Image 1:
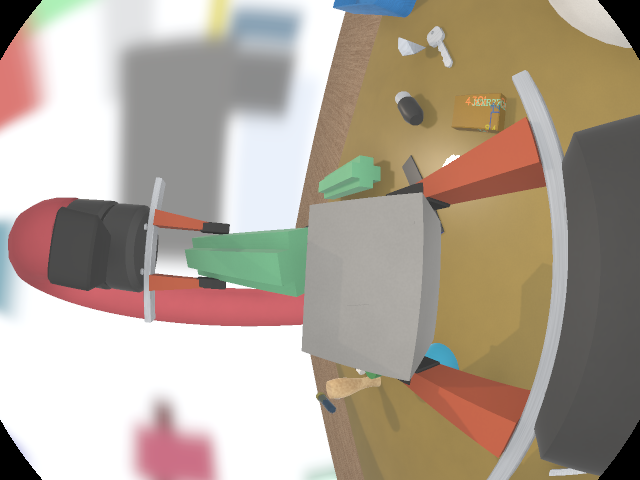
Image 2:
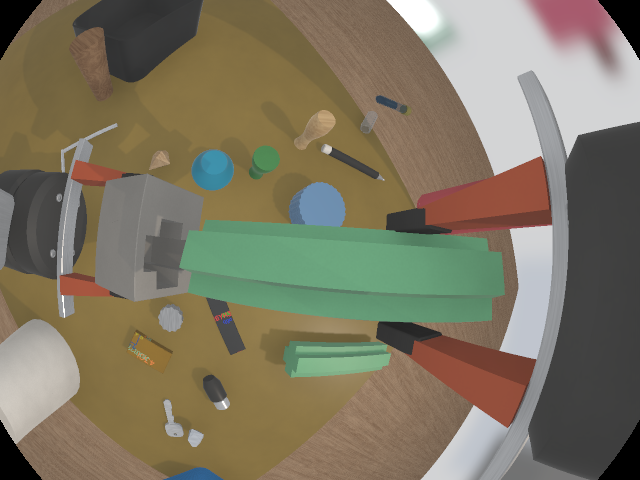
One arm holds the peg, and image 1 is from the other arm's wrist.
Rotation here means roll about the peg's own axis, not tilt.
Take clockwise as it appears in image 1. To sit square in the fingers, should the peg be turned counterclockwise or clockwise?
clockwise
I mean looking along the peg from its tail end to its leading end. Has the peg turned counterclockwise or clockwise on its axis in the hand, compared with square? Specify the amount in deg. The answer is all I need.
15.8 deg clockwise
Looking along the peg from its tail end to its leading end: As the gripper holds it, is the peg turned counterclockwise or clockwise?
clockwise
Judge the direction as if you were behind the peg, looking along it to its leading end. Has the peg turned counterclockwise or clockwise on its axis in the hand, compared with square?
clockwise
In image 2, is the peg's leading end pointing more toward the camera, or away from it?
away
